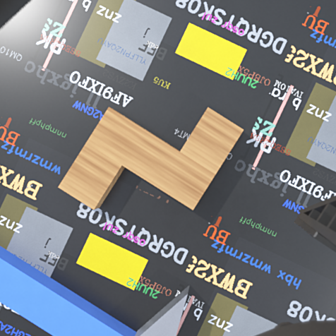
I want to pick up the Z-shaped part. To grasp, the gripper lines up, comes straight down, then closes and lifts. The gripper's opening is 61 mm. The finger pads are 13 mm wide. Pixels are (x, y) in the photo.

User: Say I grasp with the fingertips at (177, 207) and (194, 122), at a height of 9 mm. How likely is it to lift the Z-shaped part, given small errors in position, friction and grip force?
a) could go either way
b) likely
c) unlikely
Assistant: c
